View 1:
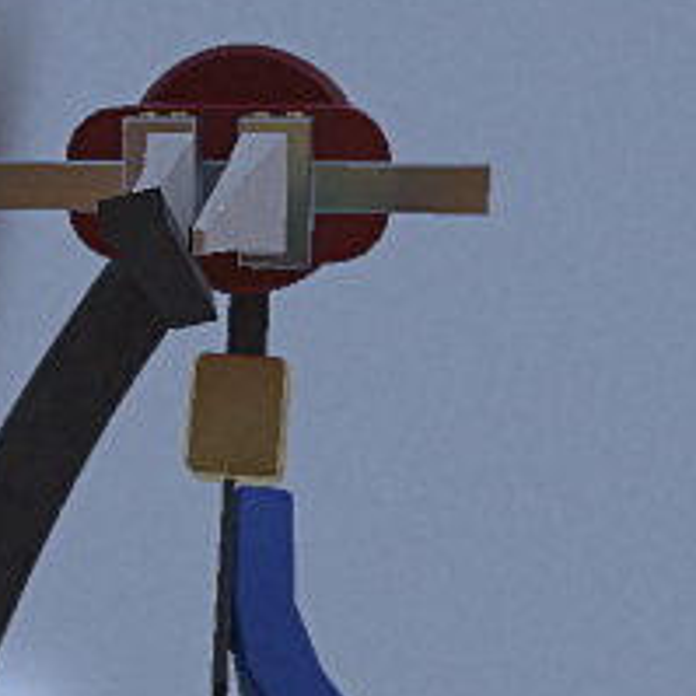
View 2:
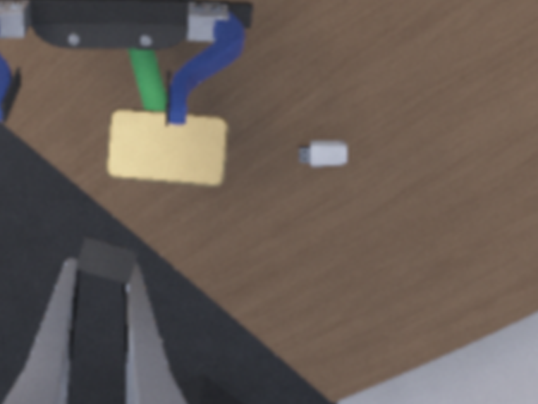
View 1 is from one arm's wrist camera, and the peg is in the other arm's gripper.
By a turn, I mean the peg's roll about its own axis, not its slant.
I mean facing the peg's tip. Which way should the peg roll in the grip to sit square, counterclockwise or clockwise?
Clockwise
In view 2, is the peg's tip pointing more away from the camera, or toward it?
Away
